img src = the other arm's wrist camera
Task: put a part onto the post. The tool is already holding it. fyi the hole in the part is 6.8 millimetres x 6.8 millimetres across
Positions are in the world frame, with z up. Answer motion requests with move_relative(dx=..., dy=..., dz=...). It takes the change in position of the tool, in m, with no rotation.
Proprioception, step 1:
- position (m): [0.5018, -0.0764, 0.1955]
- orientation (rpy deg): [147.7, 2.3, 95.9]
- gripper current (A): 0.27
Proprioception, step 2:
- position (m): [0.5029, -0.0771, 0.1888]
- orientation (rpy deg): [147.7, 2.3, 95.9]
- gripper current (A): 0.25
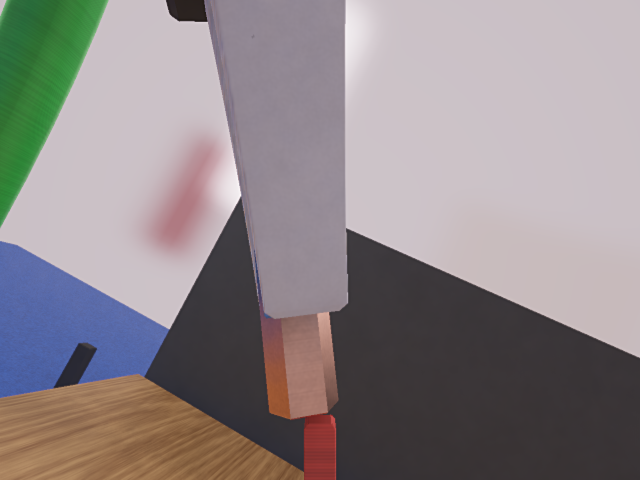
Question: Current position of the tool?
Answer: [0.5029, -0.0771, 0.1888]

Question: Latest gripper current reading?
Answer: 0.25 A
